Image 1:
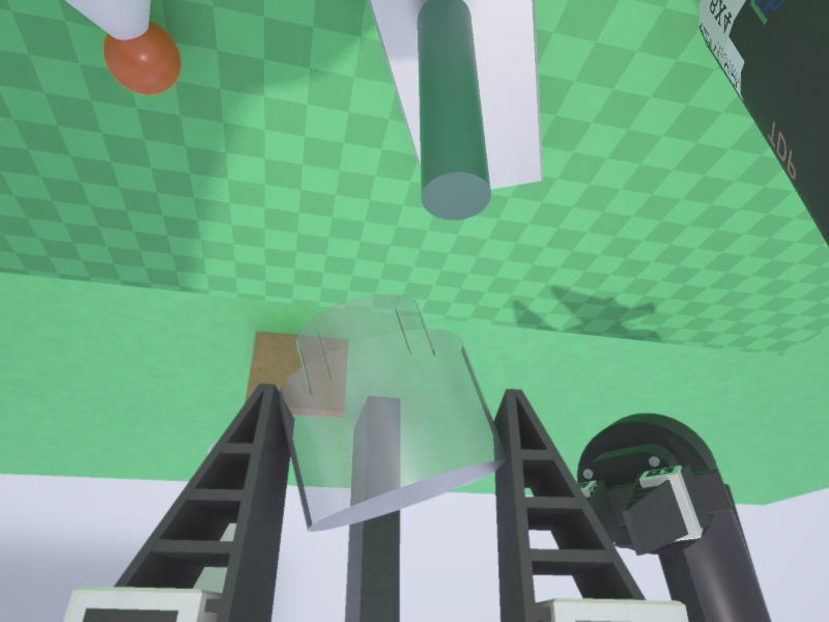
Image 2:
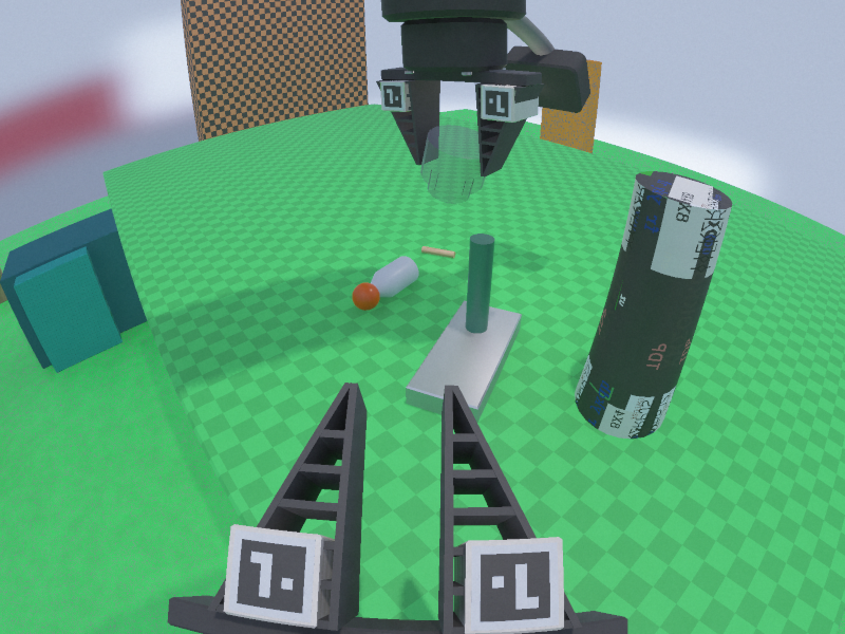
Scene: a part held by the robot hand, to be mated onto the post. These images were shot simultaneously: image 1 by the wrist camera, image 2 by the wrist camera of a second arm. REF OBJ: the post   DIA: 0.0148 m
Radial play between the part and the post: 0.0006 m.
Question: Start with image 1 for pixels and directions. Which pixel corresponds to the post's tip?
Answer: (456, 197)
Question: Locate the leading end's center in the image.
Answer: (358, 325)
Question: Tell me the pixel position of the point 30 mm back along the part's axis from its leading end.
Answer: (404, 476)
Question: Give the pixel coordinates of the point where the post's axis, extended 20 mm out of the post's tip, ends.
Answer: (461, 275)
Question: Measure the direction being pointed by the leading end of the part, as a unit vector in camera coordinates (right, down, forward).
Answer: [-0.31, -0.86, 0.40]
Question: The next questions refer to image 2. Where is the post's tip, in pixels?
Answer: (482, 238)
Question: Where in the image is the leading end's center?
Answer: (448, 190)
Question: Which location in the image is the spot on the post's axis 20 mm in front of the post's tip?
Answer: (484, 207)
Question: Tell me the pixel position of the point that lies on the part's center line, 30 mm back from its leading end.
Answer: (459, 146)
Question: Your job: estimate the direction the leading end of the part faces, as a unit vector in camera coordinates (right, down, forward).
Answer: [-0.16, 0.62, 0.77]
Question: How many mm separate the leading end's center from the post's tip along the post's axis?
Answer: 27.3 mm
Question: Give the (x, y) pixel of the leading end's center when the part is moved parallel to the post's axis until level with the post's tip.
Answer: (447, 233)
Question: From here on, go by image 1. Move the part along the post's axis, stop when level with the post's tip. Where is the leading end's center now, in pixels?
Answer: (363, 218)
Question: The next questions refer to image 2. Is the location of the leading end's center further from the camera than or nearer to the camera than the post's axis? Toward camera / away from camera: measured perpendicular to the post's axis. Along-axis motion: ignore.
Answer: further
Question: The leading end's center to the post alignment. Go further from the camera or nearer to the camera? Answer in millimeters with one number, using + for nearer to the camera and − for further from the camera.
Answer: 5.0
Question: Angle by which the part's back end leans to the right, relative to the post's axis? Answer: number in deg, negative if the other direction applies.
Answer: 11
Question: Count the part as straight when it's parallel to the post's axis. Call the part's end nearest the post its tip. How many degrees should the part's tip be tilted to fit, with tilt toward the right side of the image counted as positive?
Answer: 11°
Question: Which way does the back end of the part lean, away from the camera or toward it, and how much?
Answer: Toward the camera, 15 degrees.
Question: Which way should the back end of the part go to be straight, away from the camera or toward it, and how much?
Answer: Away from the camera, 15 degrees.
